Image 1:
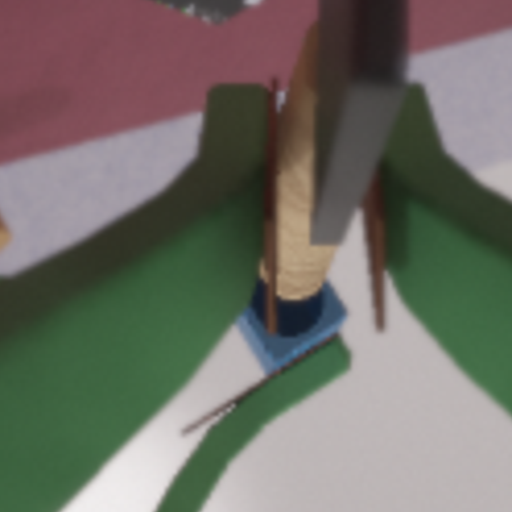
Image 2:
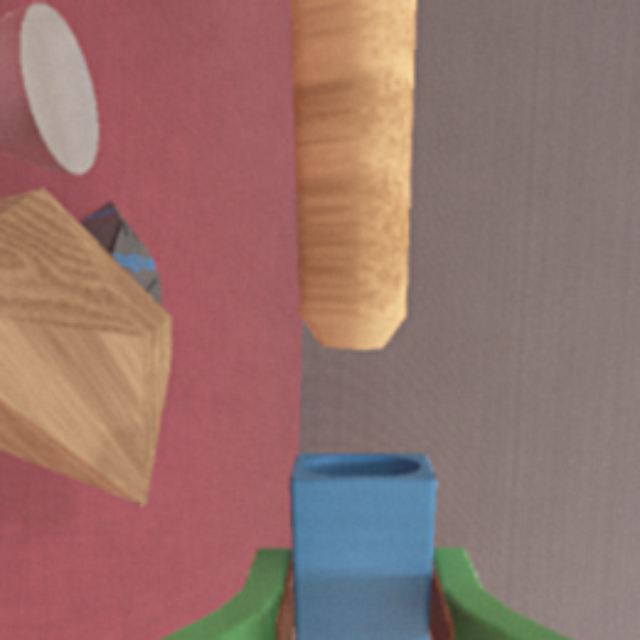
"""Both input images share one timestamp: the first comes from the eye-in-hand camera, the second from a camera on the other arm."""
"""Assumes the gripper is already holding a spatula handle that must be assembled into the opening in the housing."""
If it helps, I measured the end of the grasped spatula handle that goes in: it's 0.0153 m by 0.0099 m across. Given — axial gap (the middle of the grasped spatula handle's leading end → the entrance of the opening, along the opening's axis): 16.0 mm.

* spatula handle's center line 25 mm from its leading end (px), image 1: [300, 217]
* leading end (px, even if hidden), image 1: [294, 251]
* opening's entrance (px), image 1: [279, 286]

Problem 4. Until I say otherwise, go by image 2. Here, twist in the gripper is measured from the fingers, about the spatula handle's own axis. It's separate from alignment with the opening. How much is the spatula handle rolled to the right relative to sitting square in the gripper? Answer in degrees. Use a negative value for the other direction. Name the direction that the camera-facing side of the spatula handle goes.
-3

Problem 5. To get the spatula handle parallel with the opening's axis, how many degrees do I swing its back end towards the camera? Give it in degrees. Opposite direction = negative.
0
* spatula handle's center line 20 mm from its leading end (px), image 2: [352, 178]
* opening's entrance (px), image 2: [362, 465]

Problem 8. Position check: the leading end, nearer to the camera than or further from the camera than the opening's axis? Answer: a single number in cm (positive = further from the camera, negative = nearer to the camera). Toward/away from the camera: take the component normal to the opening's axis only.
0.3

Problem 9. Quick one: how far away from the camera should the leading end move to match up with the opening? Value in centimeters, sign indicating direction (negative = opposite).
-0.3
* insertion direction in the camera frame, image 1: [-0.04, 0.27, 0.96]
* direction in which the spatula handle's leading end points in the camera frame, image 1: [-0.04, 0.27, 0.96]
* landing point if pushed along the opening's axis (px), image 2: [351, 460]
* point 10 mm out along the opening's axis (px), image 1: [281, 276]

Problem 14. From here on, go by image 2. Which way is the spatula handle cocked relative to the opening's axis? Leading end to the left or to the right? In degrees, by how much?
0°

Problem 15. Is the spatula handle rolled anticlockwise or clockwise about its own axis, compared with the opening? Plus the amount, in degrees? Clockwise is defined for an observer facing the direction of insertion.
35° clockwise
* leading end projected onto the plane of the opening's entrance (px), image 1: [290, 268]
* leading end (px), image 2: [351, 345]

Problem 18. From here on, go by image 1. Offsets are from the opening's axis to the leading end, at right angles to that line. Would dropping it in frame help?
Yes

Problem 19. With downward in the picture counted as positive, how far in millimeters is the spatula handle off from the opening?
-3 mm
